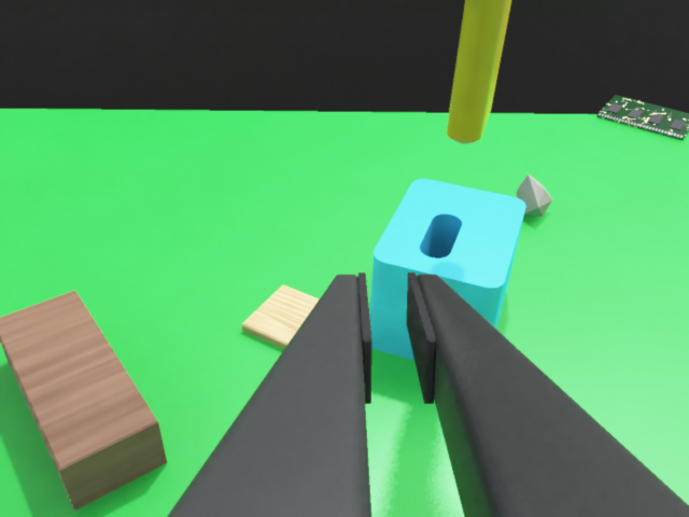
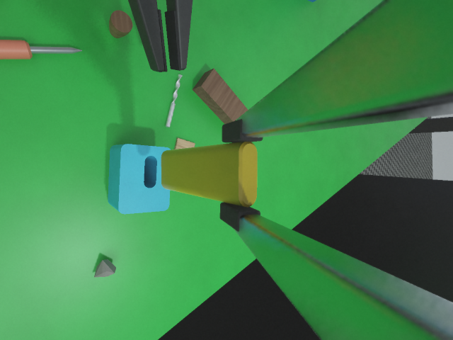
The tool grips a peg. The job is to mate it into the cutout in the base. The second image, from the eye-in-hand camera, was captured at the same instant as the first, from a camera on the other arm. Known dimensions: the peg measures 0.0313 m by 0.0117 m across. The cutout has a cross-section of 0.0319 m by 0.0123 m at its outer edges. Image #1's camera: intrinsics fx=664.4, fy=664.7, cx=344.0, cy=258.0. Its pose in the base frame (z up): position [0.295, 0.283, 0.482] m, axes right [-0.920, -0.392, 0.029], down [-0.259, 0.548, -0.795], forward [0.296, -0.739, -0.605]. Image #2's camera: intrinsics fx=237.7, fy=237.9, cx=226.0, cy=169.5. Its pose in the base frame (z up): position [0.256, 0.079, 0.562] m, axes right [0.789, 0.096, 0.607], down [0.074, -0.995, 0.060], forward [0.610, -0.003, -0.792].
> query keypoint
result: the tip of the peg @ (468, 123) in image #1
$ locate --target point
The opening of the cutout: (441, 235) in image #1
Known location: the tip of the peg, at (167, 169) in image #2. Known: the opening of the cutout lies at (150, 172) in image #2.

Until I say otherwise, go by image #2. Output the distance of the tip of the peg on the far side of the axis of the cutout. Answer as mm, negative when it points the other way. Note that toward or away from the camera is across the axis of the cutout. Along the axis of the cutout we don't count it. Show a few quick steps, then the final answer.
Image #2: tip at (167, 169), cutout at (150, 172)
Image #1: tip at (468, 123), cutout at (441, 235)
Let g be the gap along the axis, d the offset away from image #2's camera, and s the offset downward in image #2
s ≈ -4.5 mm
In image #2 it looks 12.5 mm out along the axis: 0.34 g + 0.94 d + 0.02 s = 12.5
In image #1 it looks 38.7 mm out along the axis: 0.82 g + 0.17 d + 0.54 s = 38.7
Solving: g = 51.2 mm, d = -5.1 mm
=> -5.1
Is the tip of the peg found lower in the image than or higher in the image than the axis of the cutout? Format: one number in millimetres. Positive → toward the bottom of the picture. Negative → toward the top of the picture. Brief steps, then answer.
Tip at (167, 169), cutout at (150, 172)
Gap along the axis ≈ 51.0 mm
Pushed straight in, it lands at (146, 166)
Its miss has a component of 4.6 px toward the top of the picture
Scale that way ≈ 1.02 px/mm
Offset = 4.6 / 1.02 = 4.5 mm
=> -4.5
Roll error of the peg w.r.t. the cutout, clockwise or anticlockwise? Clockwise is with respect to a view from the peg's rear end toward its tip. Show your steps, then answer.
Across its tip, its midline runs from (167, 151) to (167, 187)
Matched to the cutout, that would run from (168, 151) to (167, 187)
So it's rolled about 2° anticlockwise
=> anticlockwise
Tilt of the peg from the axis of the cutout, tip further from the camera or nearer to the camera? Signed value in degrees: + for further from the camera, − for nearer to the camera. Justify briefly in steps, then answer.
If it were straight, the peg would be seen about 24° from end-on
It's seen about 23° from end-on
Its rear end leans 24 - 23 = 1° nearer to the camera, so its tip points further from the camera
=> 1
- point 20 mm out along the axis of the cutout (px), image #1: (447, 191)
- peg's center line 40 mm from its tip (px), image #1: (488, 4)
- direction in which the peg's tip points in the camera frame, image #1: [-0.03, 0.77, 0.64]
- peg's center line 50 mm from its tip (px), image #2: (199, 171)
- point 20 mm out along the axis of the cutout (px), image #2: (158, 173)
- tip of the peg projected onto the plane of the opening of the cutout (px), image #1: (449, 244)
